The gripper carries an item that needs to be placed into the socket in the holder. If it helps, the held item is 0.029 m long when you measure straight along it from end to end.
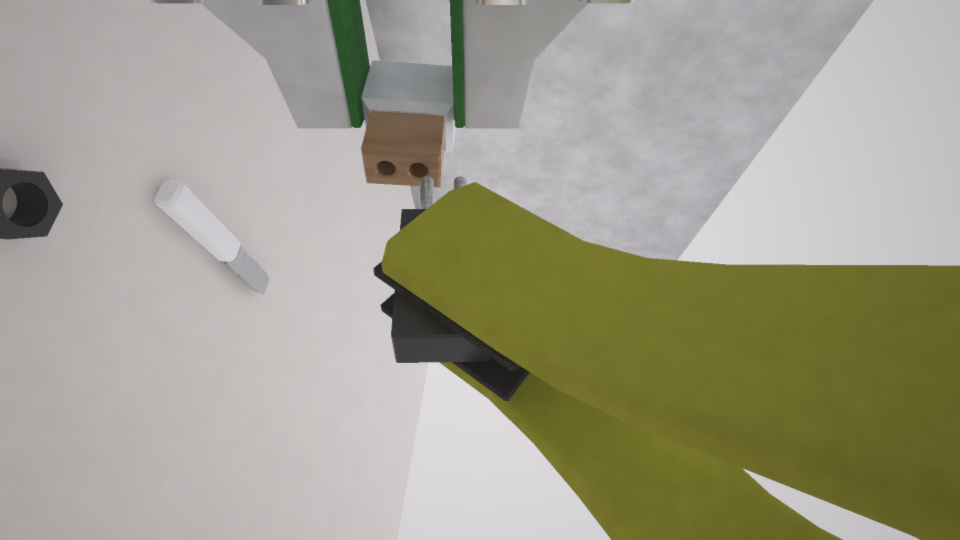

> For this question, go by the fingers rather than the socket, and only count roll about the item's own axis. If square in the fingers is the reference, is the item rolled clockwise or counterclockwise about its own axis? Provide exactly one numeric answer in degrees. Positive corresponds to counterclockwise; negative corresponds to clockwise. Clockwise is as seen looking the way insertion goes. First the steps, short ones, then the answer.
Across its tip, its midline runs from (420, 181) to (466, 181)
Square in the fingers, that would run from (420, 181) to (466, 181)
So it's rolled about 0°
=> 0

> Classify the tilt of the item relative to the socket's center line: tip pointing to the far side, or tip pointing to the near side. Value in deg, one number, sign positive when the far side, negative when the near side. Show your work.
Tip at (443, 181)
20 mm back along its center line: (443, 285)
If it were straight, that would be at (434, 288)
The difference has a component of 3.8 px to the near side
At about 4.57 px/mm, that's 3.8 / 4.57 = 0.8 mm
Its rear end leans asin(0.8 / 20) = 2° that way, so its tip points to the far side
=> 2

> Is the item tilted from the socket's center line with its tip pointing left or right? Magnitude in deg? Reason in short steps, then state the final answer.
Tip at (443, 181)
20 mm back along its center line: (443, 285)
If it were straight, that would be at (434, 288)
The difference has a component of 8.1 px right
At about 7.91 px/mm, that's 8.1 / 7.91 = 1.0 mm
Its rear end leans asin(1.0 / 20) = 3° that way, so its tip points left
=> left, 3°

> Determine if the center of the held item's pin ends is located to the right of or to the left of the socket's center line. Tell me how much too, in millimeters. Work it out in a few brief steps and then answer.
Tip at (443, 181), socket at (402, 170)
Gap along the axis ≈ 2.6 mm
Pushed straight in, it lands at (444, 169)
Its miss has a component of 42.1 px right
Scale that way ≈ 6.46 px/mm
Offset = 42.1 / 6.46 = 6.5 mm
=> right, 6.5 mm

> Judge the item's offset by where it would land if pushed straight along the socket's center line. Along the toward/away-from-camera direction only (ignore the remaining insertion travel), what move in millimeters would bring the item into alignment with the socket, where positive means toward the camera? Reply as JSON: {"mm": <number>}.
{"mm": -1.5}

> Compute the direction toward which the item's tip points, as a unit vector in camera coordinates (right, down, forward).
[-0.05, -0.77, 0.63]

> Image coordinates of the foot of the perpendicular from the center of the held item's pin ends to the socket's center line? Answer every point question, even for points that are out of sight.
(400, 181)
